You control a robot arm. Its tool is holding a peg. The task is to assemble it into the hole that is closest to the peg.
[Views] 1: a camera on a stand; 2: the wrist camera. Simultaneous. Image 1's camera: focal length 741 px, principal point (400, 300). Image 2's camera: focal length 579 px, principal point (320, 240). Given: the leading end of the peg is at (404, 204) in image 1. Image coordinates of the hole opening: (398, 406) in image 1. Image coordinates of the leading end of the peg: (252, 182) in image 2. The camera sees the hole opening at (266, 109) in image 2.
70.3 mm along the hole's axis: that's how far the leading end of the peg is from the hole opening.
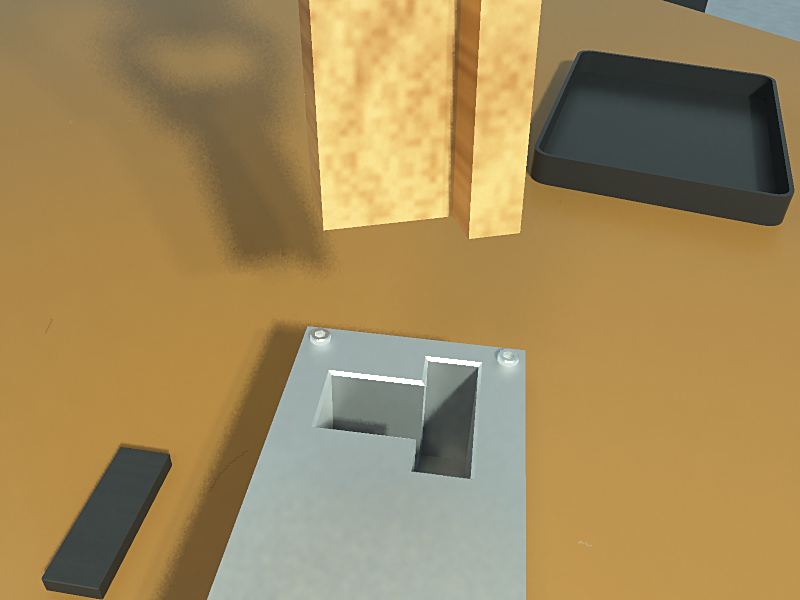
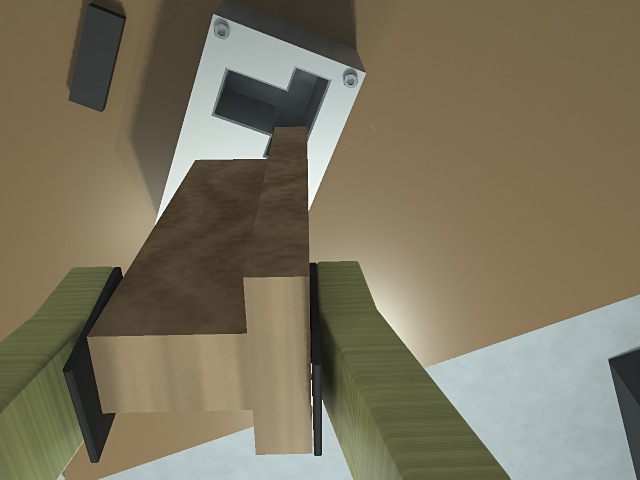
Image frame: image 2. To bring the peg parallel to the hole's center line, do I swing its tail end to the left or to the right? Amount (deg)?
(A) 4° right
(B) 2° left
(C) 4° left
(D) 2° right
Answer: D
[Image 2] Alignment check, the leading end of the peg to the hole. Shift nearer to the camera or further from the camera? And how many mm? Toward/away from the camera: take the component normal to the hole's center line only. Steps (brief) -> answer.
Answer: Image 2: leading end at (252, 182), hole at (266, 109)
Image 1: leading end at (404, 204), hole at (398, 406)
Let g be the gap along the axis, d the offset away from image 2's camera, and s the offset to the right in image 2
s ≈ -1.2 mm
In image 2 it looks 26.3 mm out along the axis: 0.3 g + 0.95 d + 0.01 s = 26.3
In image 1 it looks 45.5 mm out along the axis: 0.7 g - 0.71 d + 0.05 s = 45.5
Solving: g = 70.6 mm, d = 5.4 mm
Answer: Nearer, 5.4 mm
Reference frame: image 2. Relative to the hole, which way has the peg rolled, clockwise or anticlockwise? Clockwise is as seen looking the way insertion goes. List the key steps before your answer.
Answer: Across its leading end, its midline runs from (197, 182) to (308, 181)
Matched to the hole, that would run from (199, 163) to (304, 200)
So it's rolled about 21° anticlockwise
Answer: Anticlockwise
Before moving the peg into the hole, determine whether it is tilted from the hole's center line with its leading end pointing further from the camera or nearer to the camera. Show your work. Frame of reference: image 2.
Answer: Leading end at (252, 182)
50 mm back along its center line: (238, 238)
If it were straight, that would be at (241, 254)
The difference has a component of 15.0 px nearer to the camera
At about 3.01 px/mm, that's 15.0 / 3.01 = 5.0 mm
Its tail end leans asin(5.0 / 50) = 6° that way, so its leading end points further from the camera
Answer: Further
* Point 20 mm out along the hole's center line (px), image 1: (401, 354)
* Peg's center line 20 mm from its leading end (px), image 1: (404, 118)
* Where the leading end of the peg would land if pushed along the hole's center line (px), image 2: (262, 119)
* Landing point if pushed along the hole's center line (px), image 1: (395, 420)
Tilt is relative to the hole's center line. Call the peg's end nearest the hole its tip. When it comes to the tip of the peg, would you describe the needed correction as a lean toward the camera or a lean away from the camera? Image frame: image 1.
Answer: Away
